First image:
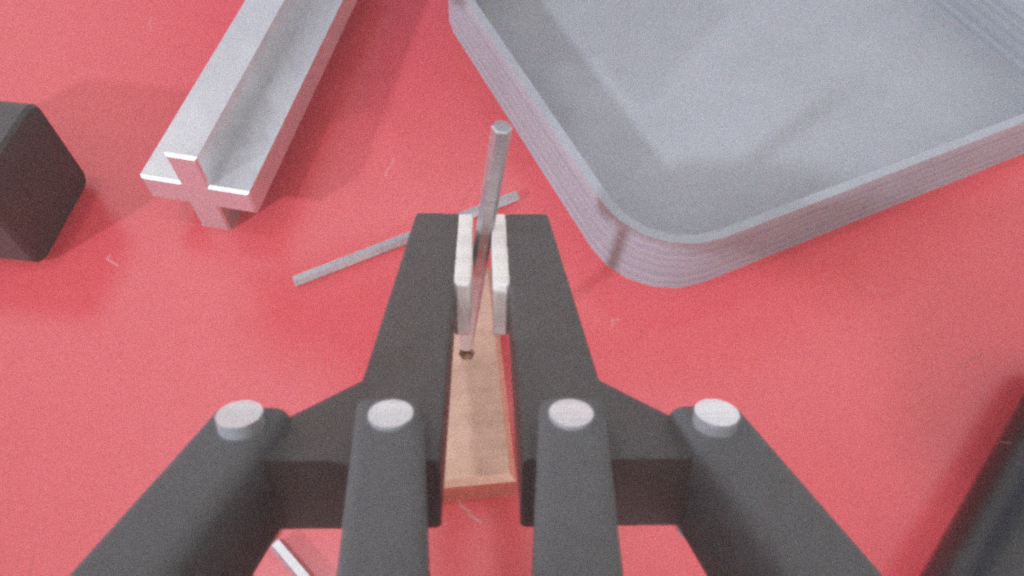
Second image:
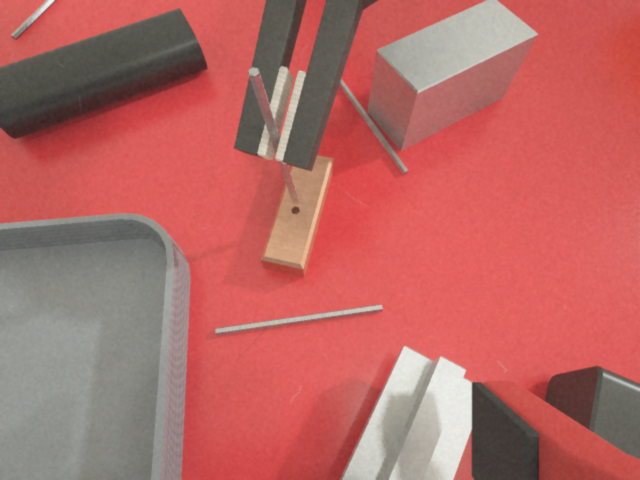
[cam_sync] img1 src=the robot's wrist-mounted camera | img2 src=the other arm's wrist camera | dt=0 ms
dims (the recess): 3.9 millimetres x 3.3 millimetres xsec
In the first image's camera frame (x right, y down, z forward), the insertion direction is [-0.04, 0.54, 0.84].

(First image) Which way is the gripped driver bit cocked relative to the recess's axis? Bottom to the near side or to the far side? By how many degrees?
Near side, 1.6°
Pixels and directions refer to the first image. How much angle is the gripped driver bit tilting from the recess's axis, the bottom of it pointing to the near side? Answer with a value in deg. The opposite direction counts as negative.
+1.6
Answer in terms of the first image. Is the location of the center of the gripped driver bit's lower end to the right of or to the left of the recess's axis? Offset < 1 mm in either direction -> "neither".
neither
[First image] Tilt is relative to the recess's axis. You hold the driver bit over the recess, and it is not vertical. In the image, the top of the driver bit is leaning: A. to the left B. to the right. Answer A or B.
B
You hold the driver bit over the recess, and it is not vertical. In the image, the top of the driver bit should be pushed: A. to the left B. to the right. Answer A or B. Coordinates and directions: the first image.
A
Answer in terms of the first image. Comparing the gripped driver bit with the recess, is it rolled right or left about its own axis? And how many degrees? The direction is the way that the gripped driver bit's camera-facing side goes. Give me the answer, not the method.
Left, 5.1°
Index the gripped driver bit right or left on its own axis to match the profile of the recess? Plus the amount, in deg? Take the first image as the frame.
Right, 5.1°
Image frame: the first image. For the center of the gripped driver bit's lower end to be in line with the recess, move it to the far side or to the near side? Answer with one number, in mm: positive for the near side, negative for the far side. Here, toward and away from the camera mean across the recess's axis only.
-1.0
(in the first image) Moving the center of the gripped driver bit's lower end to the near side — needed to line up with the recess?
No
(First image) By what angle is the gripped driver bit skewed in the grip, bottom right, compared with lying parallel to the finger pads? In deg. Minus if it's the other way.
-5.6
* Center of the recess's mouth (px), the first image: (466, 353)
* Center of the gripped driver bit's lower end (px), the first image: (465, 345)
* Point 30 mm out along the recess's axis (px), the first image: (464, 279)
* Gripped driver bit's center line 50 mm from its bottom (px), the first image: (491, 189)
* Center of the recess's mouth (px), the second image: (295, 210)
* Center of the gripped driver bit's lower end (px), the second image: (295, 201)
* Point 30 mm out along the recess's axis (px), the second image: (289, 166)
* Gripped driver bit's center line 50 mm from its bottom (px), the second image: (266, 110)
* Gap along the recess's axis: 5.4 mm
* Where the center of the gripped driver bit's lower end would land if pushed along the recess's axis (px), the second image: (296, 208)
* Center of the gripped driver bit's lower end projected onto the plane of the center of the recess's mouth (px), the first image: (466, 357)
